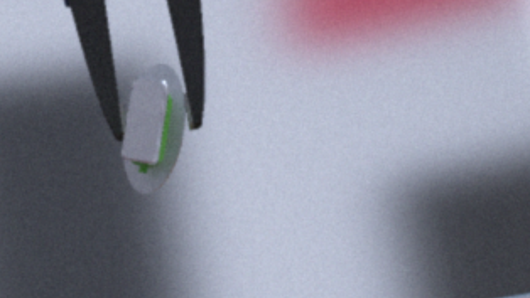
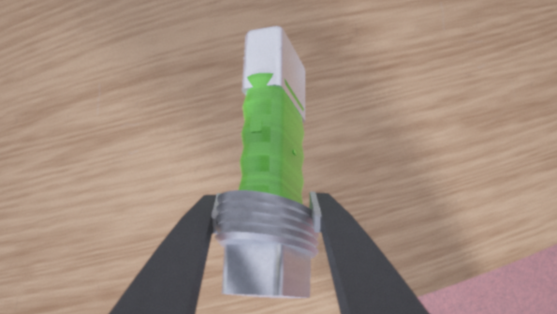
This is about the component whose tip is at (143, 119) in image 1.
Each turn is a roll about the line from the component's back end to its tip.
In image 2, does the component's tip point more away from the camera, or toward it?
Away
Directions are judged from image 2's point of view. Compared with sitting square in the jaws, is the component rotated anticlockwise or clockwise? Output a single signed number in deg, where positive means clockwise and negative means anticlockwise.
-19
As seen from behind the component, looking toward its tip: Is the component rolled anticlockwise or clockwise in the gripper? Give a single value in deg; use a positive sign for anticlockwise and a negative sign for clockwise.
19
